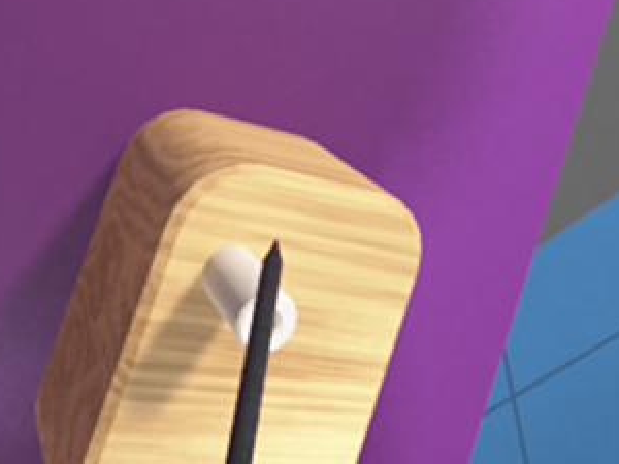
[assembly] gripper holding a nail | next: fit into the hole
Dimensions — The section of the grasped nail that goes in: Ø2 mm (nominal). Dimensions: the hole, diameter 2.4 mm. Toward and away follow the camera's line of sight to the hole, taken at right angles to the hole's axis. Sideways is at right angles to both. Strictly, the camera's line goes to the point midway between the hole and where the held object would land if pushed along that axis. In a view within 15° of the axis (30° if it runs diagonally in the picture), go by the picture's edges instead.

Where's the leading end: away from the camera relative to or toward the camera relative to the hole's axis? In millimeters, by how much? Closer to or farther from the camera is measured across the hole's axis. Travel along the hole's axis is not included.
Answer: Toward, 8.3 mm
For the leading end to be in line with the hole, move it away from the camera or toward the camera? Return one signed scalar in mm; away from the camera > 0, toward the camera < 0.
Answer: 8.3
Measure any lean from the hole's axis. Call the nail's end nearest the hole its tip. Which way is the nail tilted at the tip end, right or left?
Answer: Right
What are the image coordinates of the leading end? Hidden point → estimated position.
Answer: (276,240)
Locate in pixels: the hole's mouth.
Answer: (268,324)
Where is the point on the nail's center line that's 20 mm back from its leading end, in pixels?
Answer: (246,418)
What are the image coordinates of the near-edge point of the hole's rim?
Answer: (261,316)
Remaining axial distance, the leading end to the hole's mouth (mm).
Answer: 3.2 mm
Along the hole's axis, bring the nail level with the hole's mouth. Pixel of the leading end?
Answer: (265,229)
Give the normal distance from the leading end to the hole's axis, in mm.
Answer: 10.0 mm
